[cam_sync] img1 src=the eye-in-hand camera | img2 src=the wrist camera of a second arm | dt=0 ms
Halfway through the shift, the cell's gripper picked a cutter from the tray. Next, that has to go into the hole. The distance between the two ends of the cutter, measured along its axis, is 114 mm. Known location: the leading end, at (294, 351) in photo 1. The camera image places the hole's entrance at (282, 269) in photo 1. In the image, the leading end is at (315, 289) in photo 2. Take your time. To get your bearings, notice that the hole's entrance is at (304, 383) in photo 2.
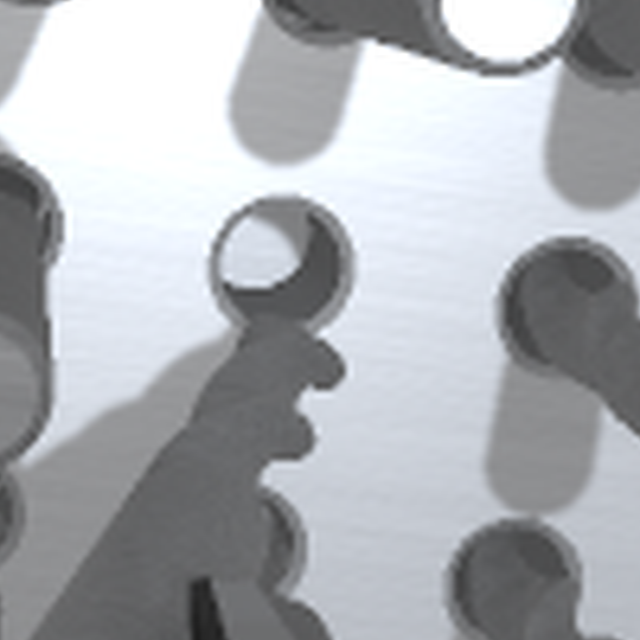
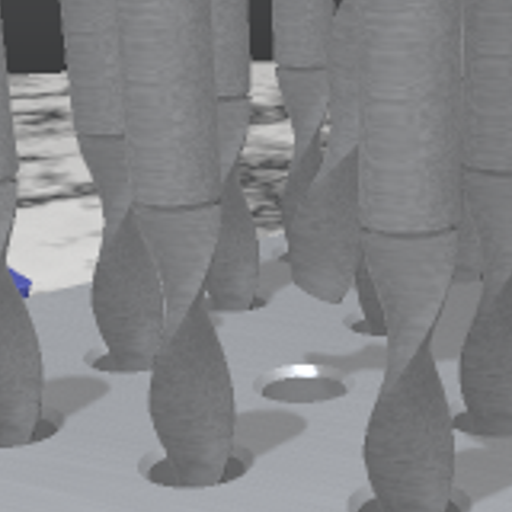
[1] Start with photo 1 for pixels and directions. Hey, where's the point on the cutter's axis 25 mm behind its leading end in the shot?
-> (262, 409)

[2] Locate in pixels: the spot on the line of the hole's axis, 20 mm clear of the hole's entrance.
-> (305, 299)

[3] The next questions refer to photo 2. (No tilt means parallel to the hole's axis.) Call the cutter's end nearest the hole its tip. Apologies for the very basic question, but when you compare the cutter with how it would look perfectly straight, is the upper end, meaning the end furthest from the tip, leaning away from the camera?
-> No

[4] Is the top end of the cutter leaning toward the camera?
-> Yes

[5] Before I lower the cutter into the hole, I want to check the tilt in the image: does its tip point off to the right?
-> No

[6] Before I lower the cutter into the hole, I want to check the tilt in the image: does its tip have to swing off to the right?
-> Yes

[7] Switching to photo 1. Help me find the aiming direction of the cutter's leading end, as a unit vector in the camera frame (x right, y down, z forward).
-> [0.16, -0.28, 0.95]

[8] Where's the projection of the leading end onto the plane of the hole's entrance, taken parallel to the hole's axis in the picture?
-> (280, 330)

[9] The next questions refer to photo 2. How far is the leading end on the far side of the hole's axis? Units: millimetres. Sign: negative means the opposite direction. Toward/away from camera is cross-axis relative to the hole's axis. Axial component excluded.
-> 6.0

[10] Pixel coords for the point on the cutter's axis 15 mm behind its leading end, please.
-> (336, 192)

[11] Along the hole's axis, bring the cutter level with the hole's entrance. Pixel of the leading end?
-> (318, 368)

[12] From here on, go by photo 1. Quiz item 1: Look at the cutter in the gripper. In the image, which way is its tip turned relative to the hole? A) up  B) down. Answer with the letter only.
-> A

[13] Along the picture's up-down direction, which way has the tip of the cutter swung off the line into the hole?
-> Upward
